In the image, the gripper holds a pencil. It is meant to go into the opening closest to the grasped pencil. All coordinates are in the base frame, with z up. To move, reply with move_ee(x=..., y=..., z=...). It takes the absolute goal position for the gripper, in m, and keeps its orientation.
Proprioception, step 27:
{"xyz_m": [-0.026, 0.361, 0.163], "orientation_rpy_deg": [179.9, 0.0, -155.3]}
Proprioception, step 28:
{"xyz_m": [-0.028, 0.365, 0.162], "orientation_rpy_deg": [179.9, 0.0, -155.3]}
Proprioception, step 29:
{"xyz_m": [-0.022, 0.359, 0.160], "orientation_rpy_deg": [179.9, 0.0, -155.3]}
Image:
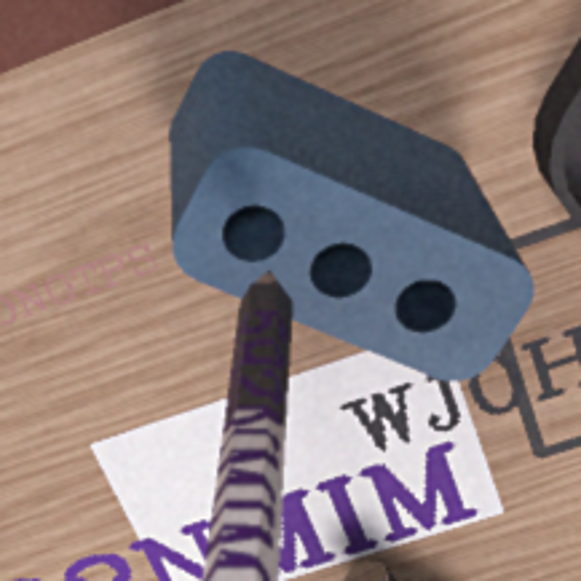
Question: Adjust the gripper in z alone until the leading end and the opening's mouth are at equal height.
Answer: move_ee(x=-0.022, y=0.359, z=0.151)

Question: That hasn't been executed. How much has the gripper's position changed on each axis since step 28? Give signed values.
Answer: [0.006, -0.006, -0.002]
